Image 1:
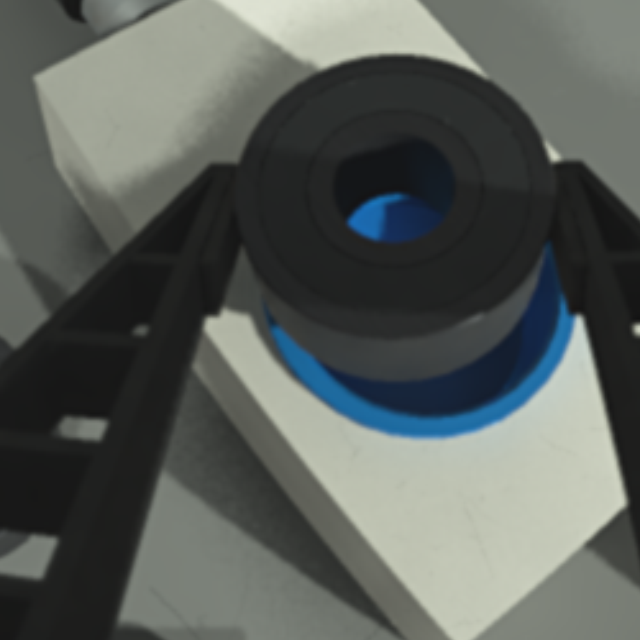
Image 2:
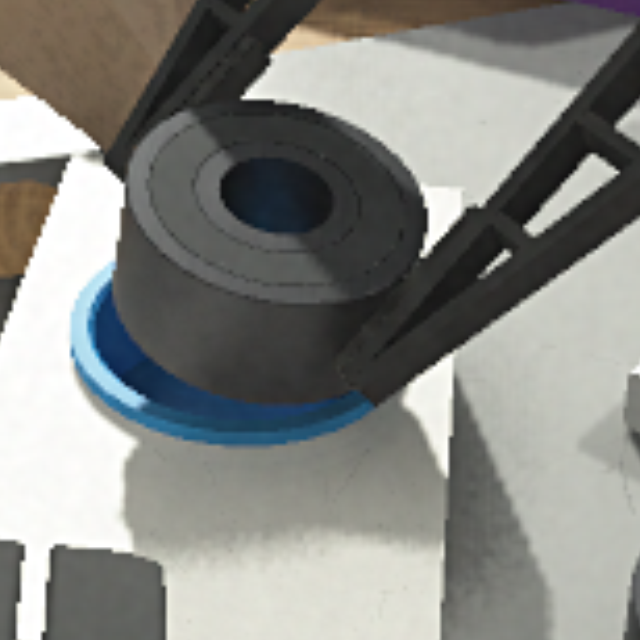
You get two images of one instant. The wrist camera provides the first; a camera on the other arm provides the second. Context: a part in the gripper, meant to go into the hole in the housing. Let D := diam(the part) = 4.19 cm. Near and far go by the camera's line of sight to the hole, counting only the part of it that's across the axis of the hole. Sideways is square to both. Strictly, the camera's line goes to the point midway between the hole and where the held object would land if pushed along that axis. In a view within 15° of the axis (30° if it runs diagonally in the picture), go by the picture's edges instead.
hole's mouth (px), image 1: x=424, y=279
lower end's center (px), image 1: x=397, y=243
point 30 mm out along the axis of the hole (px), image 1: x=470, y=199
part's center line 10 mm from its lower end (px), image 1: x=395, y=214
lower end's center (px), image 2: x=257, y=293
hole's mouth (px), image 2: x=237, y=324
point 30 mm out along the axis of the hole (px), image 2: x=241, y=148
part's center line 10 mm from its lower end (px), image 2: x=267, y=242
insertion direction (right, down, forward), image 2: [0.02, 0.90, 0.43]
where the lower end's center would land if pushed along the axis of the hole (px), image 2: x=256, y=347
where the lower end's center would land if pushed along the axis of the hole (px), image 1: x=386, y=266
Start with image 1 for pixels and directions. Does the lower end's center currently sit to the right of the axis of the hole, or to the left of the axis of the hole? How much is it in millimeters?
6.1 mm left
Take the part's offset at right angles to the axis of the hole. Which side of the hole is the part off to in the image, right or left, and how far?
Left, 6.1 mm
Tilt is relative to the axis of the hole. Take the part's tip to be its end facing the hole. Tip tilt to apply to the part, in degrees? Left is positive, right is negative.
+11°
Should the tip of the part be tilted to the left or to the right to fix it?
The tip should be tilted to the left.
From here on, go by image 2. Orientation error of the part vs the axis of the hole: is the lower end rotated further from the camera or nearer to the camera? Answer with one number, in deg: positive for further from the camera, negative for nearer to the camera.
9
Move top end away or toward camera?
away
